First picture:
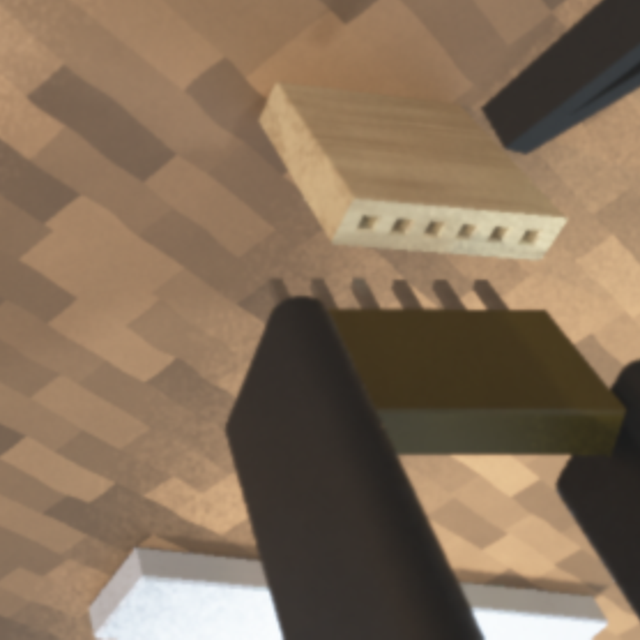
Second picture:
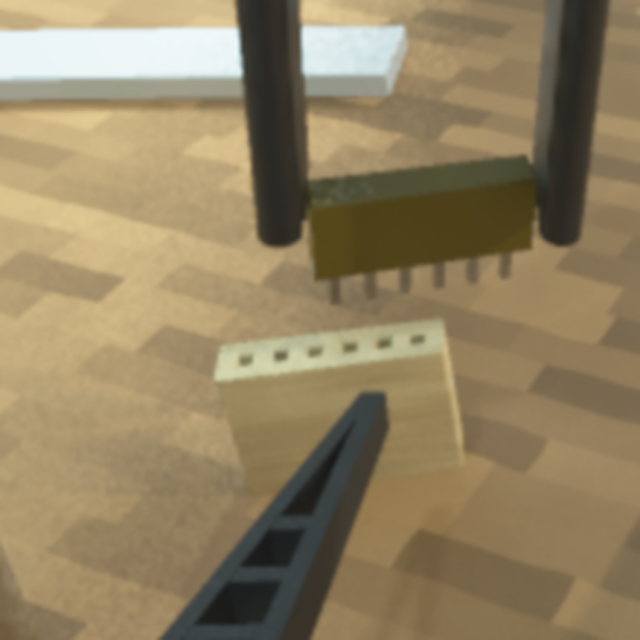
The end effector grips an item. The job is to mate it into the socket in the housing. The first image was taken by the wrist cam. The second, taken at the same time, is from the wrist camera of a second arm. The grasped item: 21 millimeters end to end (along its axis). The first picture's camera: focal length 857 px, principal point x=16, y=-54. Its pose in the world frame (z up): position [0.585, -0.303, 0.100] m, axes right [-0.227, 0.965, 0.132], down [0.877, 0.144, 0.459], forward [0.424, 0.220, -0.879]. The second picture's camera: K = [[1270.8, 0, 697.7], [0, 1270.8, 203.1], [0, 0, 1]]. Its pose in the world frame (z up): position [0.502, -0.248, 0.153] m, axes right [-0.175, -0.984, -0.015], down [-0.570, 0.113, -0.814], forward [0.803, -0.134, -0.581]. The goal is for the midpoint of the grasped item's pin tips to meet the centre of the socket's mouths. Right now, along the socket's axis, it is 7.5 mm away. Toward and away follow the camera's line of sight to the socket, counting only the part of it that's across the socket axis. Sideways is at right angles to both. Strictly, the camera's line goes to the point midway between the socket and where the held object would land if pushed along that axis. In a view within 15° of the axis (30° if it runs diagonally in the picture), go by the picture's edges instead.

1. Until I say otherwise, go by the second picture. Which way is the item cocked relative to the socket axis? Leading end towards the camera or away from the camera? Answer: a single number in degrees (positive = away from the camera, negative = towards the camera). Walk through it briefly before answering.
If it were straight, the item would be seen about 52° from end-on
It's seen about 45° from end-on
Its back end leans 52 - 45 = 7° towards the camera, so its leading end points away from the camera
Answer: 7
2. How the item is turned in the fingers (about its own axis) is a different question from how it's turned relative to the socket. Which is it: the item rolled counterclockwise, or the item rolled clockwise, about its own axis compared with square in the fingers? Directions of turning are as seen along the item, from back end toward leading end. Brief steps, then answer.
Across its leading end, its midline runs from x=329, y=301 to x=508, y=274
Square in the fingers, that would run from x=328, y=288 to x=511, y=286
So it's rolled about 12° counterclockwise
Answer: Counterclockwise
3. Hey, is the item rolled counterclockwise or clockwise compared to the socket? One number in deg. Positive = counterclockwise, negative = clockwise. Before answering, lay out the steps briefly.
Across its leading end, its midline runs from x=329, y=301 to x=508, y=274
Matched to the socket, that would run from x=328, y=288 to x=511, y=286
So it's rolled about 12° counterclockwise
Answer: 12
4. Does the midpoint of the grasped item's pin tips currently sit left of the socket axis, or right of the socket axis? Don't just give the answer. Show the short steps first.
Leading end at x=421, y=287, socket at x=331, y=348
Gap along the axis ≈ 7.5 mm
Pushed straight in, it lands at x=428, y=325
Its miss has a component of 99.7 px right
Scale that way ≈ 6.8 px/mm
Offset = 99.7 / 6.8 = 14.7 mm
Answer: Right
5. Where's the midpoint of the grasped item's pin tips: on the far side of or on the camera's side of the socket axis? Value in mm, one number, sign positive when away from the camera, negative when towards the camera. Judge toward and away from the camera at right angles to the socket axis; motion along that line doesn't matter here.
0.3
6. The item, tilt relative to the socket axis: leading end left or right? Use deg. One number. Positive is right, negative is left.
-7
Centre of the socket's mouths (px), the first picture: x=451, y=230
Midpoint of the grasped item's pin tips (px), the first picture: x=377, y=283
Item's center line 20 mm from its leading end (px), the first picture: x=458, y=423
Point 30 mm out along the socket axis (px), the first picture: x=620, y=450
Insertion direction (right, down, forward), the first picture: [-0.13, -0.46, 0.88]
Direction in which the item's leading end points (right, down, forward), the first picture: [-0.01, -0.34, 0.94]
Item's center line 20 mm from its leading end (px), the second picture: x=423, y=186
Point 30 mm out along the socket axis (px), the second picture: x=291, y=185
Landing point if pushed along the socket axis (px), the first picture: x=348, y=237
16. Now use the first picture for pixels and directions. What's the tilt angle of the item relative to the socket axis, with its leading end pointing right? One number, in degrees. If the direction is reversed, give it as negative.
1
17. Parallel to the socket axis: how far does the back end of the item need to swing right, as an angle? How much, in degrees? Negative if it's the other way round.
1
